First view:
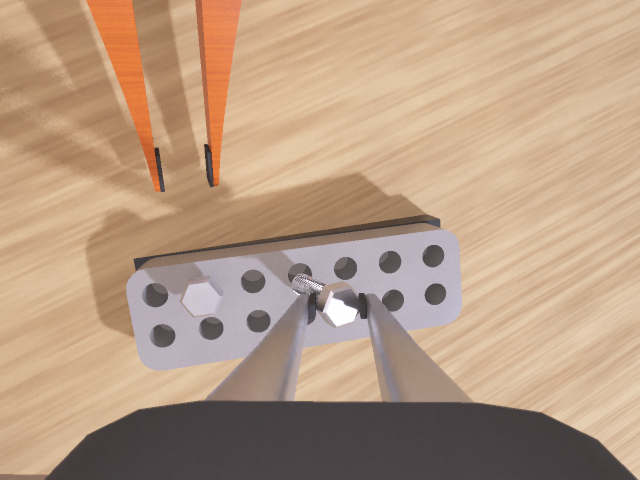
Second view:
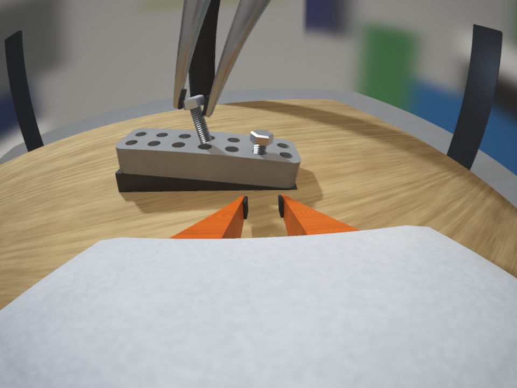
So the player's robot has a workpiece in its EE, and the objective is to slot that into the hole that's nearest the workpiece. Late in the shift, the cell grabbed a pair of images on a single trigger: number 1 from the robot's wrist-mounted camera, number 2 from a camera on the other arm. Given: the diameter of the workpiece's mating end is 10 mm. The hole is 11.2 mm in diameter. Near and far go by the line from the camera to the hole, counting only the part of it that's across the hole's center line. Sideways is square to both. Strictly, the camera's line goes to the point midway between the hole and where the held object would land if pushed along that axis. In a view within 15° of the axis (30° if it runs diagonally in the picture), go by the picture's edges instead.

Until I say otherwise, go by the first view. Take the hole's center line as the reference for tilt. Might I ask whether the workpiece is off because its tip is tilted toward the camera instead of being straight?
Yes

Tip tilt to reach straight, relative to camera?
8.5° away from the camera.

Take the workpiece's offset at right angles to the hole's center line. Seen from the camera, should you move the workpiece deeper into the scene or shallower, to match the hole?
Shallower

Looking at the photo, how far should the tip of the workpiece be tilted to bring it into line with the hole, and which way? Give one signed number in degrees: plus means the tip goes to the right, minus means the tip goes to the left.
18.5°

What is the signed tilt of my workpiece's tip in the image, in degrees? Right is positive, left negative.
-18.5°

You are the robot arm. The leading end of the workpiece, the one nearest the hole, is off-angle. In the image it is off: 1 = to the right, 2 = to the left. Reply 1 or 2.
2
